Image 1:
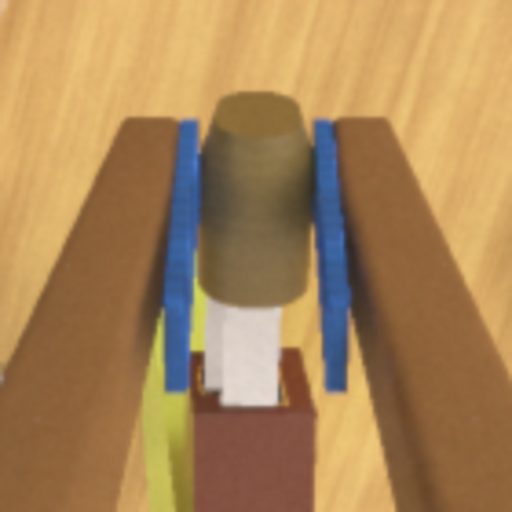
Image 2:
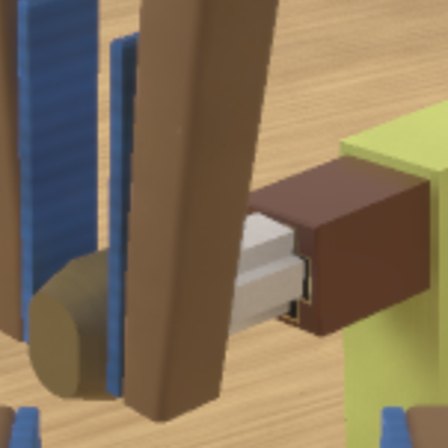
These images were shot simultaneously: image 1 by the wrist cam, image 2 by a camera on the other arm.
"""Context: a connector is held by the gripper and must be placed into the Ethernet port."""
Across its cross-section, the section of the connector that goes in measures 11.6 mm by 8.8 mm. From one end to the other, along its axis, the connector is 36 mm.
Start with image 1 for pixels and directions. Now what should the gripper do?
Twist the connector 6° counterclockwise, as seen from its back end. Move the connector 1.0 mm to the far side. Then push it straight in.
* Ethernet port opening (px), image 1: [248, 378]
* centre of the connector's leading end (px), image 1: [249, 380]
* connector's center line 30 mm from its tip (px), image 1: [256, 160]
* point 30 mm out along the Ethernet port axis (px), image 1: [253, 156]
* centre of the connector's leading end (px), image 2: [274, 262]
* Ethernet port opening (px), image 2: [276, 268]
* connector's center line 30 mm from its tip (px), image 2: [91, 331]
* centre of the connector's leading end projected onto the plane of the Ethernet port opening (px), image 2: [276, 261]
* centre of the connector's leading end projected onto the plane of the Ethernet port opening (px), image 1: [249, 383]
